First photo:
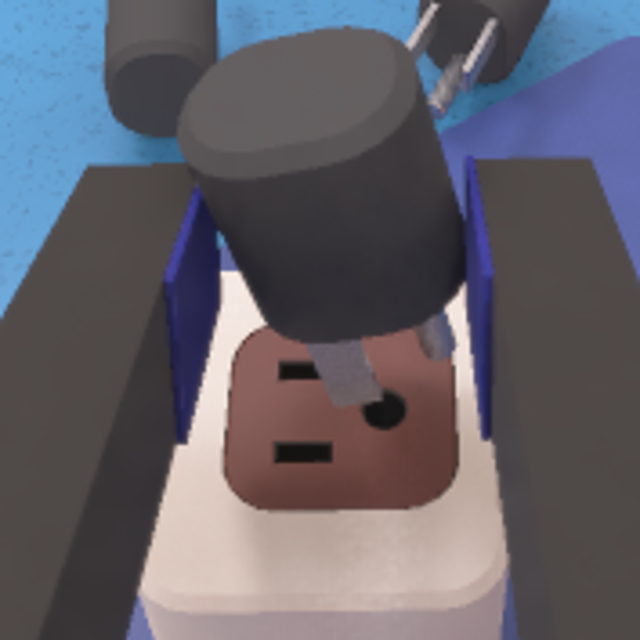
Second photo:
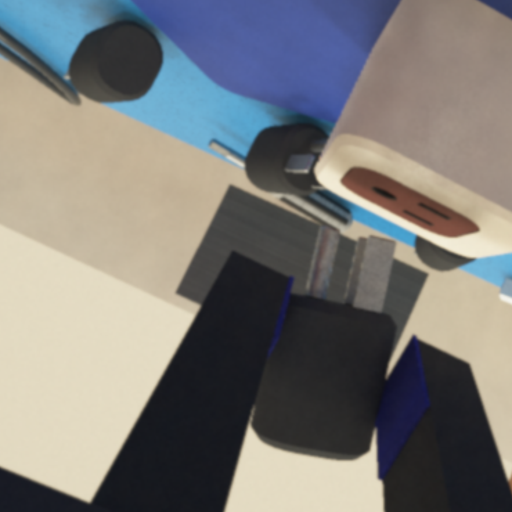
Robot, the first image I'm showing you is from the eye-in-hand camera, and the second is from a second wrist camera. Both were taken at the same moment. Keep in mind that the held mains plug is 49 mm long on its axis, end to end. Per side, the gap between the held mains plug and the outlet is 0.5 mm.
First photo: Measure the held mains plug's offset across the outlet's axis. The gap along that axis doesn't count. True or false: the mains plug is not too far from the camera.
False

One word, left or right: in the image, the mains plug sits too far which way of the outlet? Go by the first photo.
right

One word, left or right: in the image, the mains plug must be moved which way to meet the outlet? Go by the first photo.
left

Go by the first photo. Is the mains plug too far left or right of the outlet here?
right

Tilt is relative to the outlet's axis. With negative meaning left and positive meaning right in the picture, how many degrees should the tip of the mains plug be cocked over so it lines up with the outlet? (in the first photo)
-13°

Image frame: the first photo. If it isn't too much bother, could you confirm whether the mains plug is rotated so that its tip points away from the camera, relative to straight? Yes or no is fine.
No

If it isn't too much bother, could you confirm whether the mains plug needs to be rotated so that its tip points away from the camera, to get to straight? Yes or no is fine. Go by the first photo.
Yes
